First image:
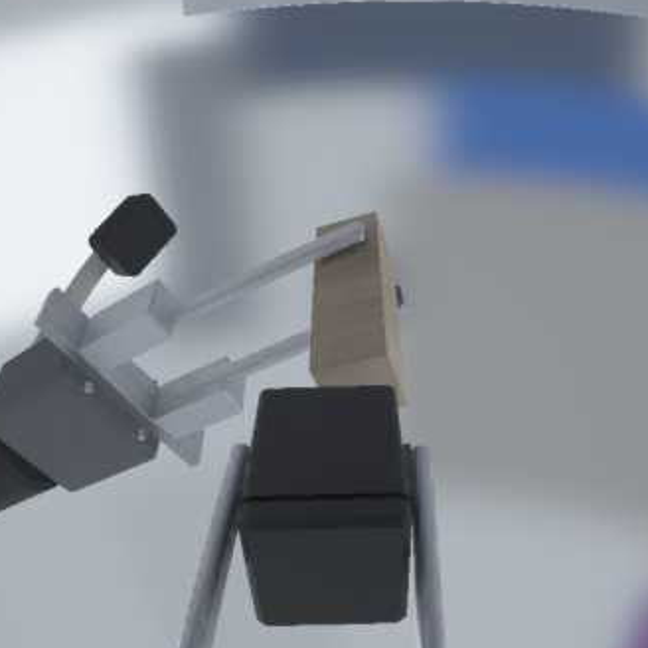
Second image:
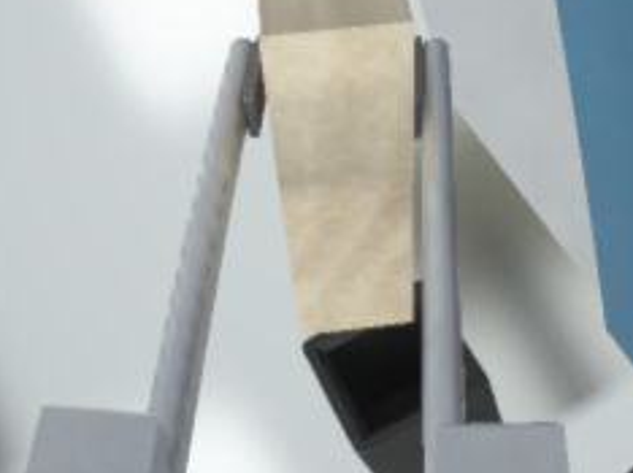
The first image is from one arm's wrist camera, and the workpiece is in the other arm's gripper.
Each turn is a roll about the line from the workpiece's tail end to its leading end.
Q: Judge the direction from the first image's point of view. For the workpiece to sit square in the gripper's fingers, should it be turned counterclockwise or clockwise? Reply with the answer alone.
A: Counterclockwise

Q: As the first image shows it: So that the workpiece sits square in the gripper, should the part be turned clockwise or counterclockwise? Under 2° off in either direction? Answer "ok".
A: Counterclockwise

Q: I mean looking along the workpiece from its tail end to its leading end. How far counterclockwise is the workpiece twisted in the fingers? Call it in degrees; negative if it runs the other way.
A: 10
